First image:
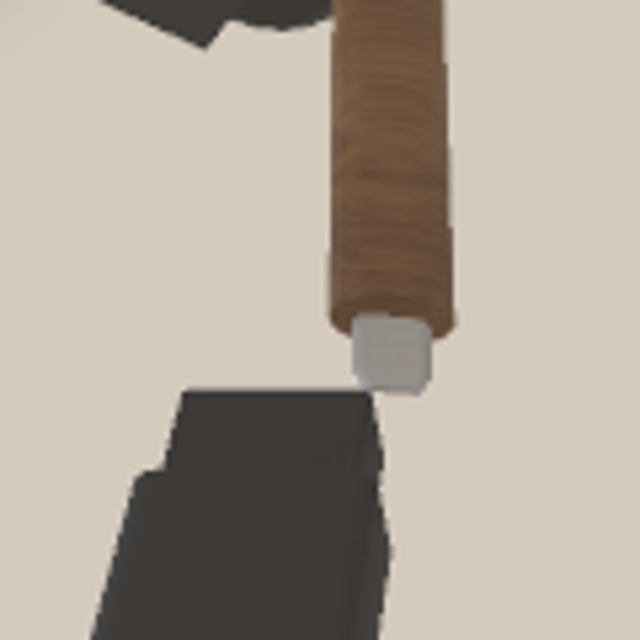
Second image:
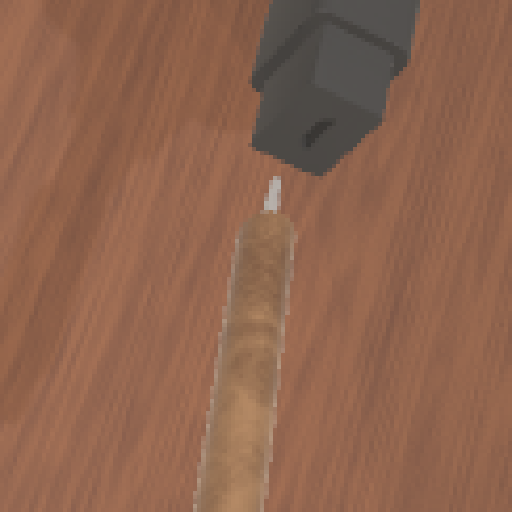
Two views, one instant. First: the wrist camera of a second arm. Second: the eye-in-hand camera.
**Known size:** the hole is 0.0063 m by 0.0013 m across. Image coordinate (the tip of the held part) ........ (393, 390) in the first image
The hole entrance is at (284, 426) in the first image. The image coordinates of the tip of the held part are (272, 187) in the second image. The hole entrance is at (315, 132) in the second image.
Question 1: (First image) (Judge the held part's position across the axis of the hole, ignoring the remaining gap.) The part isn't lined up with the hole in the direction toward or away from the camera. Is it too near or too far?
Too near
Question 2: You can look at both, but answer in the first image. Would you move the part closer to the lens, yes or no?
No
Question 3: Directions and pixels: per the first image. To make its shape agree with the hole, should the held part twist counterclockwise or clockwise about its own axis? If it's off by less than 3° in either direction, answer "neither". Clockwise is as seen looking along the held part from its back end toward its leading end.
clockwise
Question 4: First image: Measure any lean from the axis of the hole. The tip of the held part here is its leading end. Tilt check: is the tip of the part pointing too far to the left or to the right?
right
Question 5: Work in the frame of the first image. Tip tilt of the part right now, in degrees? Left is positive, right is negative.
-7.2°
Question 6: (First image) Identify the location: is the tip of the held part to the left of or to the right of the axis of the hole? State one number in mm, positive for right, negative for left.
7
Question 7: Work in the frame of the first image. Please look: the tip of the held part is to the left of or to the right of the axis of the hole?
right
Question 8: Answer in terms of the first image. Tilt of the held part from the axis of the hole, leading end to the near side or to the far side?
near side
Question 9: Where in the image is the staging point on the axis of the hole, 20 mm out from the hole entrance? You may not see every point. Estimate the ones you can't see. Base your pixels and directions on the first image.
(327, 224)
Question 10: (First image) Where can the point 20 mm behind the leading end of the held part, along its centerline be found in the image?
(391, 199)
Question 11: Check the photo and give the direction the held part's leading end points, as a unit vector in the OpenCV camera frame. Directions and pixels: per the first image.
[0.14, 0.66, -0.73]
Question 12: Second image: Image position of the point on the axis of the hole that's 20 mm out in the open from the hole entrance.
(278, 306)
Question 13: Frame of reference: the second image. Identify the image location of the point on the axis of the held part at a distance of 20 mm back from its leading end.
(250, 351)
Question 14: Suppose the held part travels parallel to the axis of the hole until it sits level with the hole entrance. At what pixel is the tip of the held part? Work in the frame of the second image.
(278, 164)
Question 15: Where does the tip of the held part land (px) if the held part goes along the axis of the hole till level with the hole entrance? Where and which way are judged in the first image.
(387, 423)
